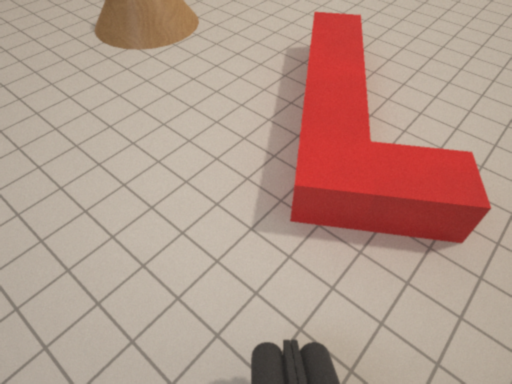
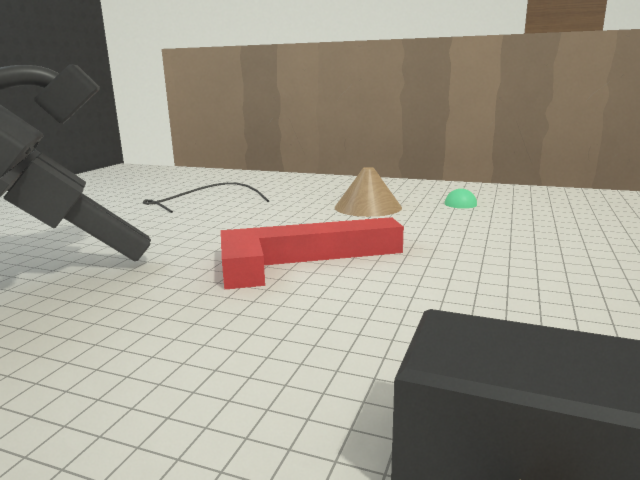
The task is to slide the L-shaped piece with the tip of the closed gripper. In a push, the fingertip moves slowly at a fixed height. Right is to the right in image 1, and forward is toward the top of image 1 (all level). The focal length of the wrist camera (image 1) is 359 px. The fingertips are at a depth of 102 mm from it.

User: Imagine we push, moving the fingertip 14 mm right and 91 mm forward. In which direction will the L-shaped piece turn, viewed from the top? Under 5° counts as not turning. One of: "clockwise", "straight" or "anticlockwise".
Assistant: clockwise

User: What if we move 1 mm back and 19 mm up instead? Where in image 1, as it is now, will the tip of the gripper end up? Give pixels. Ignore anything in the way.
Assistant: [295, 354]

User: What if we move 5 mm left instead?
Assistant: [270, 372]

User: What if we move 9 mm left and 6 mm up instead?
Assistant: [256, 366]
